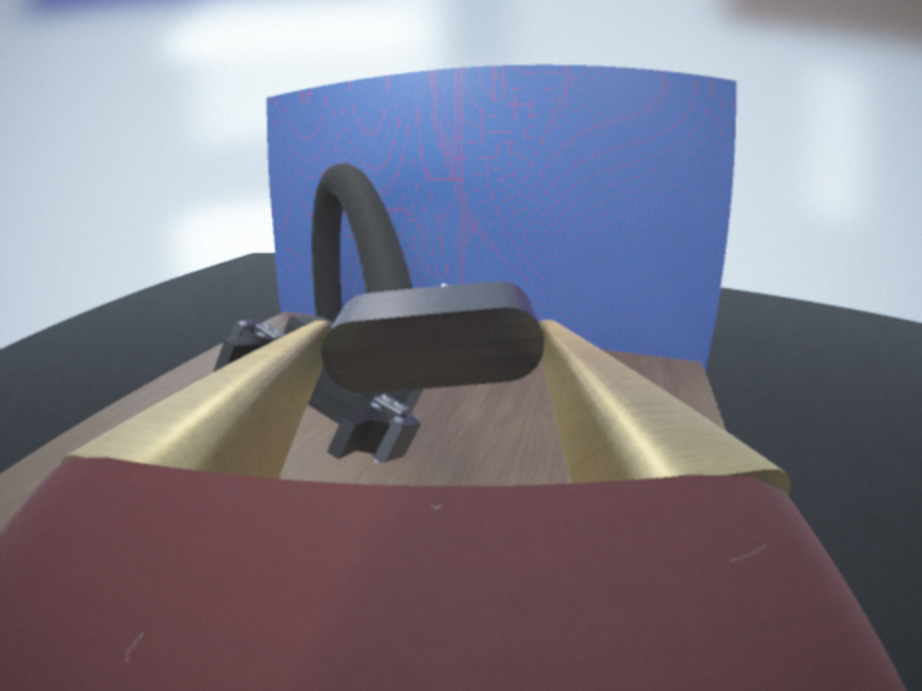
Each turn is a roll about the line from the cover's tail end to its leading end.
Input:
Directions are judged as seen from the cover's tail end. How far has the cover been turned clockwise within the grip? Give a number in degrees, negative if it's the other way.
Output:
-5
